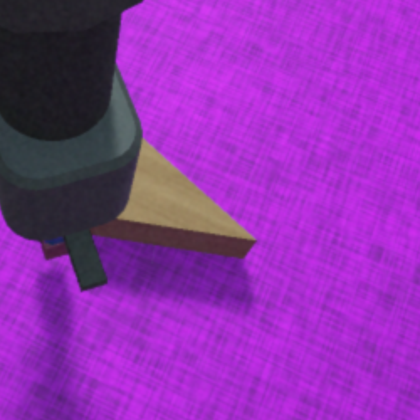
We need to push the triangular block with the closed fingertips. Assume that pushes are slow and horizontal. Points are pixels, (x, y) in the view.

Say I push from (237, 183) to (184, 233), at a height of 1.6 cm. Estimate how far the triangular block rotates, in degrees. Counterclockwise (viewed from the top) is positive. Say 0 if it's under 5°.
-33
